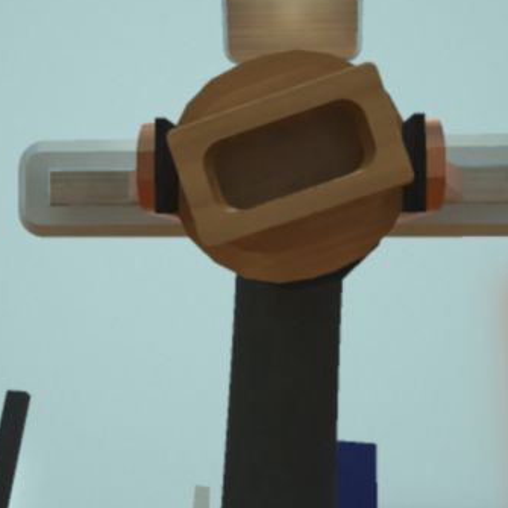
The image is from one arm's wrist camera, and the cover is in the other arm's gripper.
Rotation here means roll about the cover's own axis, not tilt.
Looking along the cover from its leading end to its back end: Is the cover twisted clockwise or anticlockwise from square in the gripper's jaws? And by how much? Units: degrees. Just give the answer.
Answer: 18° anticlockwise

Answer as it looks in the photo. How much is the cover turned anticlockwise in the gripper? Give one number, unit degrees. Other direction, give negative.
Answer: 18

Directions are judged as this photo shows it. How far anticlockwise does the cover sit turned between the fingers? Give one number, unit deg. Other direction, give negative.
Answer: 18

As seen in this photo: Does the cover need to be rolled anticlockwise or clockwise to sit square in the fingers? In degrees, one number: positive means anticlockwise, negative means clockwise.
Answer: -18
